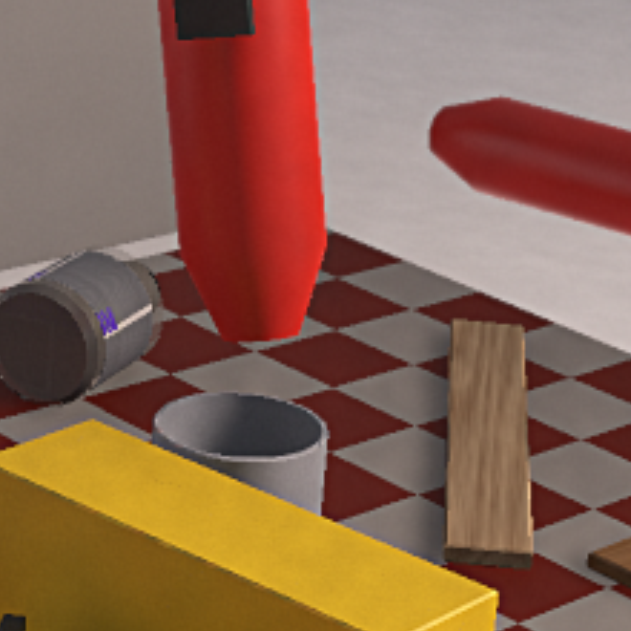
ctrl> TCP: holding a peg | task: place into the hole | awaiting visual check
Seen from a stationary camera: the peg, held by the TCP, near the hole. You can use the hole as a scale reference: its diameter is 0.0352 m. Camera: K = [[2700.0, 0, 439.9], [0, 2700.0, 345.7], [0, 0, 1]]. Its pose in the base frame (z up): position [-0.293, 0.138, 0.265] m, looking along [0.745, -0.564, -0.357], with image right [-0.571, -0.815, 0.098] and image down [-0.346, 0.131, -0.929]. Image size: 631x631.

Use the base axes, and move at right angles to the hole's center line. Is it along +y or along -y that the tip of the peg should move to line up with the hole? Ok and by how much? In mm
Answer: +y, 7 mm

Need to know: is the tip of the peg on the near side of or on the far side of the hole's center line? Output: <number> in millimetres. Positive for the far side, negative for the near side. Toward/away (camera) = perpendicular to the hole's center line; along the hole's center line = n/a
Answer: +9

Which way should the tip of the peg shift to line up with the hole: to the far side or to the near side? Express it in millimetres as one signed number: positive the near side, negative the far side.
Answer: +9

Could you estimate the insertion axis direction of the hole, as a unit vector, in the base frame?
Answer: [0.00, 0.00, -1.00]

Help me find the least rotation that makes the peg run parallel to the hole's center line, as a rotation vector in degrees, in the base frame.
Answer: [1, -16, 0]

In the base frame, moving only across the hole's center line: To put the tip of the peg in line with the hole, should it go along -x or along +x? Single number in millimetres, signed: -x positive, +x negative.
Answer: +6

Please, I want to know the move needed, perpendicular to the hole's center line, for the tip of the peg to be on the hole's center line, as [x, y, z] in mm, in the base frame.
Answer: [-6.2, 7.2, 0.0]

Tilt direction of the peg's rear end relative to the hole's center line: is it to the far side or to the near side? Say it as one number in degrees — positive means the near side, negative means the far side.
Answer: -13.3

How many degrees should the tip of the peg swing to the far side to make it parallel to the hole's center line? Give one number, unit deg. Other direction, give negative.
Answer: +13.3

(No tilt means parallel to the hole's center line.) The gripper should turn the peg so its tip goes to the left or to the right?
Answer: So the tip goes to the left.

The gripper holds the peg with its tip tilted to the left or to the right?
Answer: The tip is tilted to the right.
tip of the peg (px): (260, 336)
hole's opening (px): (241, 424)
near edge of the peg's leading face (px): (258, 341)
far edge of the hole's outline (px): (243, 394)
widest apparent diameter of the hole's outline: 163 px
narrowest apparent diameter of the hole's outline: 63 px
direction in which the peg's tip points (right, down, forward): [0.07, 0.99, 0.14]
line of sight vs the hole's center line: 67.1 deg
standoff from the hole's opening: 17 mm
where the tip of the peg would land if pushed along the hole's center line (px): (254, 409)
